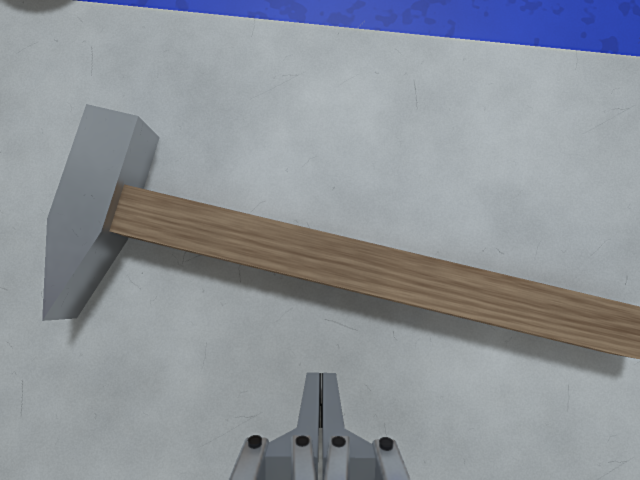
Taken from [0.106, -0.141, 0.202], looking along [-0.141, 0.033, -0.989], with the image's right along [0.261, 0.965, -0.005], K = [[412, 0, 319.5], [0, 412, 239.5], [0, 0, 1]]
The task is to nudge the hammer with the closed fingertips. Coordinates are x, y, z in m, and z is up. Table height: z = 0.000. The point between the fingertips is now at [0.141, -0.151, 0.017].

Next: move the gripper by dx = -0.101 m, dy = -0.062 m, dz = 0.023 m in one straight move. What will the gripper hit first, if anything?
Nothing

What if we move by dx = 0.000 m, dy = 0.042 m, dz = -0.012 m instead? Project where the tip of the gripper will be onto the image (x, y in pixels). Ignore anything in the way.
[409, 357]
